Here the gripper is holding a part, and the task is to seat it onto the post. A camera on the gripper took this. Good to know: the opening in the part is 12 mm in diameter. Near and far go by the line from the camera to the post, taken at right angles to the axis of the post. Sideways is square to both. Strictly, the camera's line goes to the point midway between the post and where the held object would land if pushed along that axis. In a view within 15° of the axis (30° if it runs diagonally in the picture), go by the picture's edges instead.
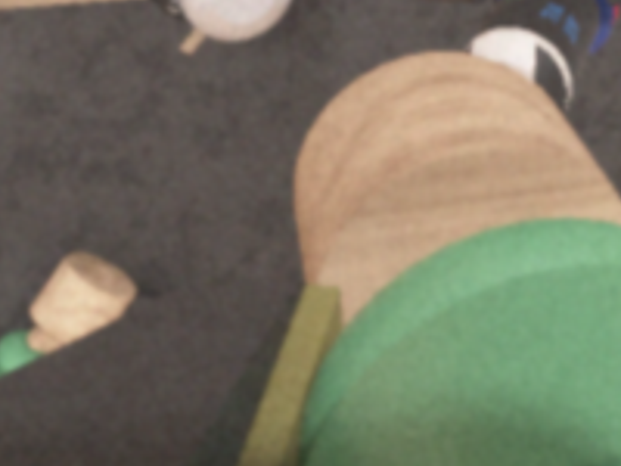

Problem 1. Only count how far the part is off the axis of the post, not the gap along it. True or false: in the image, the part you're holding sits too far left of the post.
True
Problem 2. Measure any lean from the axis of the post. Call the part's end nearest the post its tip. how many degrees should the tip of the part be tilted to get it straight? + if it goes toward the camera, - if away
+16°
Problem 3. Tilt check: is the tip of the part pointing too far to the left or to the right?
left
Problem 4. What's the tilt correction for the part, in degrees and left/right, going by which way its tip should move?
22° right
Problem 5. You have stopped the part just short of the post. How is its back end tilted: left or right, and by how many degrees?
Right, 22°
